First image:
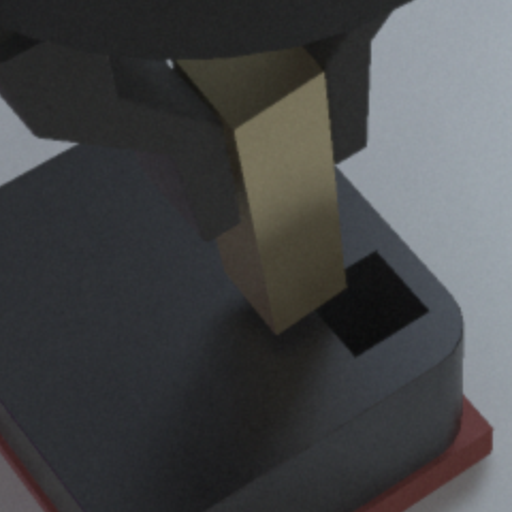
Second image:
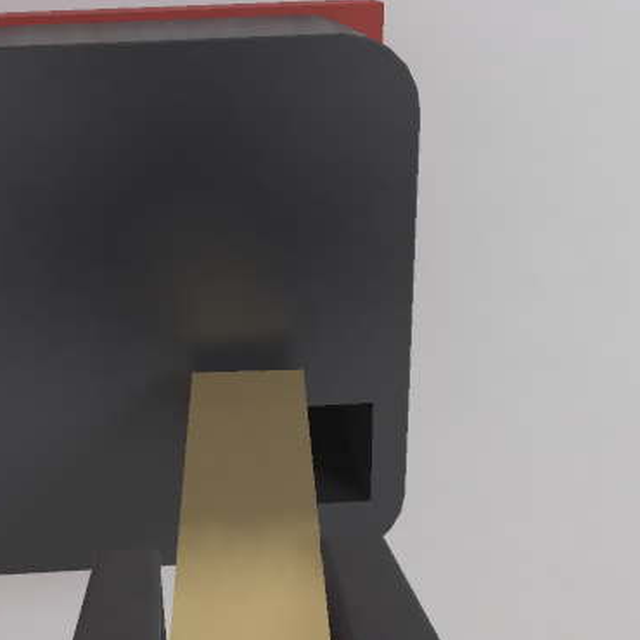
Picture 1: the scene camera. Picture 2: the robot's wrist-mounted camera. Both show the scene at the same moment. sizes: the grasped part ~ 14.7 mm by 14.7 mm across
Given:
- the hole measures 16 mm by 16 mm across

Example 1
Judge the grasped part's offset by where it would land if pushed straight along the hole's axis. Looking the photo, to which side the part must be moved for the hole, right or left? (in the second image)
Right
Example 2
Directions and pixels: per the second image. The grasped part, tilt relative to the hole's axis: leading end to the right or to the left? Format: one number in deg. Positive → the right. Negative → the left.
6
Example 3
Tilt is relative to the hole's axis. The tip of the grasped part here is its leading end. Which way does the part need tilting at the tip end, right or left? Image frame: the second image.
Left
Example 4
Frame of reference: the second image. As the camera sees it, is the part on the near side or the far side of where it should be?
the near side
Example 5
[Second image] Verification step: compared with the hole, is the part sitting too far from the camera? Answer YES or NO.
NO
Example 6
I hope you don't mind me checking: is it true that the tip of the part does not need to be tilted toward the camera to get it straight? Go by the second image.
Yes
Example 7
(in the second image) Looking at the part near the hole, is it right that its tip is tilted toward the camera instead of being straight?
Yes
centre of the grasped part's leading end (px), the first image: [285, 279]
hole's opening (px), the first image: [365, 303]
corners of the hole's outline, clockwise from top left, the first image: [301, 295], [376, 249], [430, 311], [355, 358]
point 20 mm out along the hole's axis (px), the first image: [360, 230]
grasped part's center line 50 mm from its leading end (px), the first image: [254, 109]
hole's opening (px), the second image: [316, 455]
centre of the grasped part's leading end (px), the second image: [249, 417]
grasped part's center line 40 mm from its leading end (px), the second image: [251, 634]
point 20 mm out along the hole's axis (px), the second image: [339, 531]
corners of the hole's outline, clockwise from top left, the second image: [260, 408], [373, 402], [370, 500], [262, 506]
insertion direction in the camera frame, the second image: [-0.05, -0.36, 0.93]
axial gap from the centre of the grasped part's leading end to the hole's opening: 5 mm
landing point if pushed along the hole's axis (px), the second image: [246, 402]
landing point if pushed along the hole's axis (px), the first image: [288, 296]
